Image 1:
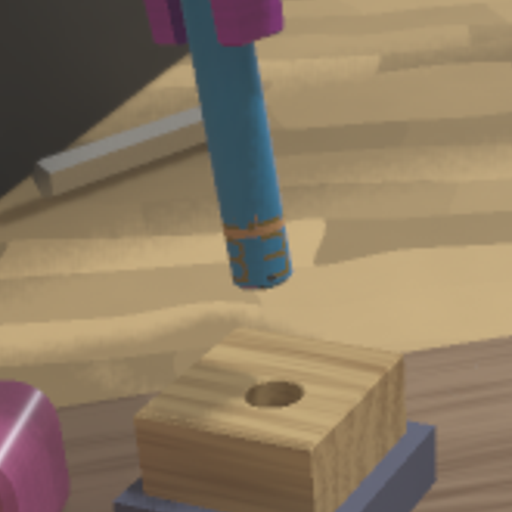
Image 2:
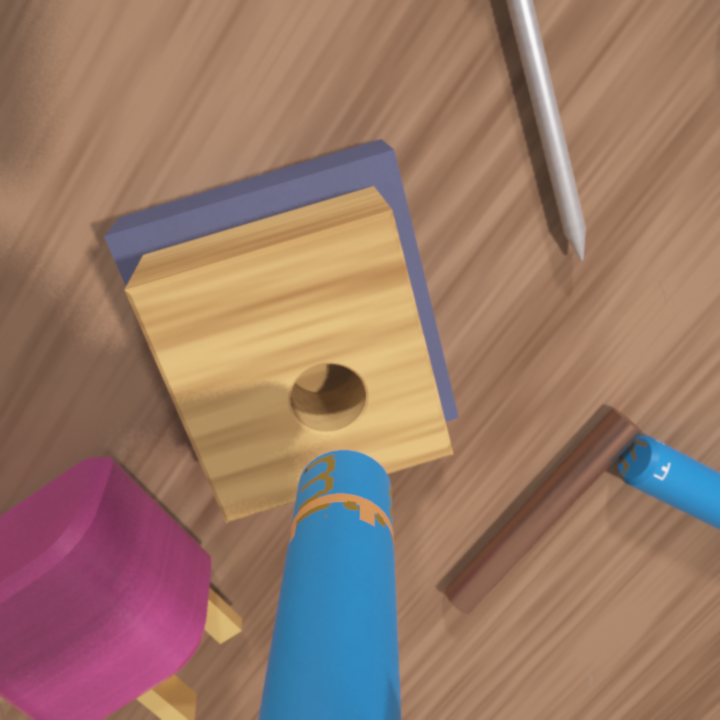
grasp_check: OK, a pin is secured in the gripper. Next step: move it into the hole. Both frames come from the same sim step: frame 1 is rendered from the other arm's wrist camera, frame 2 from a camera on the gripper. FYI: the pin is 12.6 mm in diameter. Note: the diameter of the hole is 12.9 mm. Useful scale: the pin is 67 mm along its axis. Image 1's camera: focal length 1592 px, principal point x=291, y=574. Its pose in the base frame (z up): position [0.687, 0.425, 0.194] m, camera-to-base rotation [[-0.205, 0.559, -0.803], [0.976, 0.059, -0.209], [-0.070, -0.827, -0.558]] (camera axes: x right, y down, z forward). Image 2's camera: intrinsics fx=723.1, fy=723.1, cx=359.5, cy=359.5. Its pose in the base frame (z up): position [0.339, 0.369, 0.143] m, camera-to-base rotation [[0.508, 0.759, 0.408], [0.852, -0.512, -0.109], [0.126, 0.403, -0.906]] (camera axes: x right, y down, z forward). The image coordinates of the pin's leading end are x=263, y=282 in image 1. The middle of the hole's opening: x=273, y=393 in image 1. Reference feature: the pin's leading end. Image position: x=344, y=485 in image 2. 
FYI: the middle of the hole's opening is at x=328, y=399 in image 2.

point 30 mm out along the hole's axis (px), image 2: x=348, y=503
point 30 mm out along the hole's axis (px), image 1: x=262, y=263
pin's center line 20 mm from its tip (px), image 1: x=246, y=186

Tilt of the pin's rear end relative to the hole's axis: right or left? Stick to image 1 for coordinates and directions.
left

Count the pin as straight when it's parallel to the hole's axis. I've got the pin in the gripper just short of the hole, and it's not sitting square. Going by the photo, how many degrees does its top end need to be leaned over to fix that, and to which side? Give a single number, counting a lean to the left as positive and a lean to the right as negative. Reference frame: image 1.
-5°
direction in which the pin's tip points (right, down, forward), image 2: [0.02, -0.39, 0.92]

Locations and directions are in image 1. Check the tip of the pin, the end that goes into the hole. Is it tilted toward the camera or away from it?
Toward the camera

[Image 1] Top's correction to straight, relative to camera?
7° toward the camera.
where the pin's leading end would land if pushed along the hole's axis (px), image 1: x=273, y=393
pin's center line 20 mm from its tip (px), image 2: x=338, y=585
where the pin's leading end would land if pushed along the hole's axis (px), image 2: x=328, y=399

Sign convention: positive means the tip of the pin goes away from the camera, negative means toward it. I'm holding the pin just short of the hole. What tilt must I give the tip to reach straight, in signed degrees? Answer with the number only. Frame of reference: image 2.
-2

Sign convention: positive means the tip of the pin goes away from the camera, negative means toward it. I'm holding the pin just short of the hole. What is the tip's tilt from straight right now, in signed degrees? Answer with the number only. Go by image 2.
2
